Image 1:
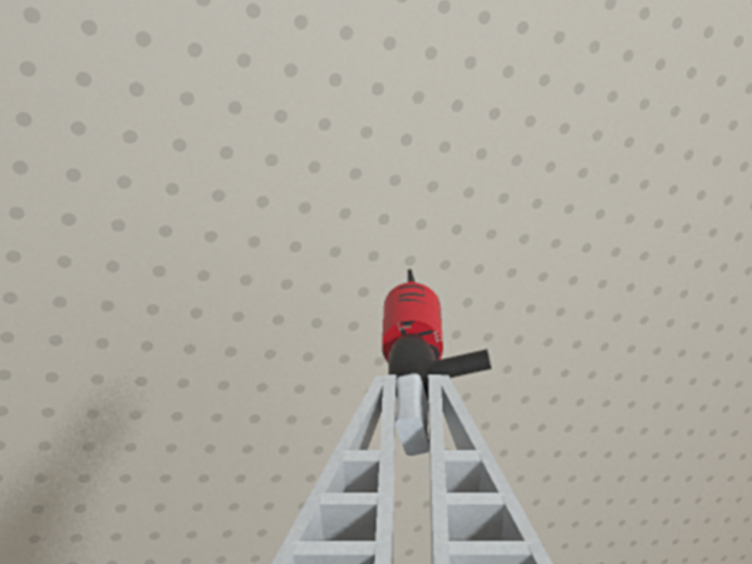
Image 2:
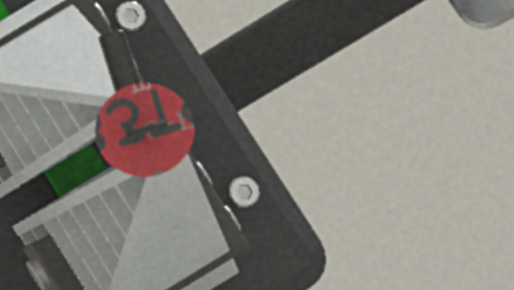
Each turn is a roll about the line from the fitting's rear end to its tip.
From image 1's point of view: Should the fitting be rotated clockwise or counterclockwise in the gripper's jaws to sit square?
Clockwise

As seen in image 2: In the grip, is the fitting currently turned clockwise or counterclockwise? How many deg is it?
15.0° clockwise

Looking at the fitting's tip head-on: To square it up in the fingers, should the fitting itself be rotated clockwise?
No
